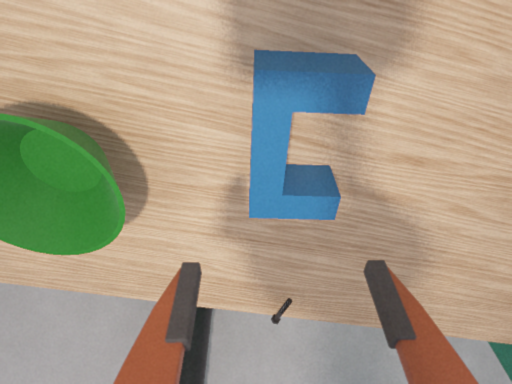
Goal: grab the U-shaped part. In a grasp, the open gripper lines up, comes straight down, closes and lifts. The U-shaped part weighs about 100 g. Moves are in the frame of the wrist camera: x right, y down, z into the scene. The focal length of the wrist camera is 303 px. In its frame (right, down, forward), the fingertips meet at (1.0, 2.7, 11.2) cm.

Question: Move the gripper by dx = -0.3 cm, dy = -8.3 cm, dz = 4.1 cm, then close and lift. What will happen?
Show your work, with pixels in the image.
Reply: Open fingertips: (210, 81) and (329, 80)
Their height above the table: 2.4 cm
Way in: a finger hits the U-shaped part at (335, 82).
Answer: A finger hits the U-shaped part on the way in.
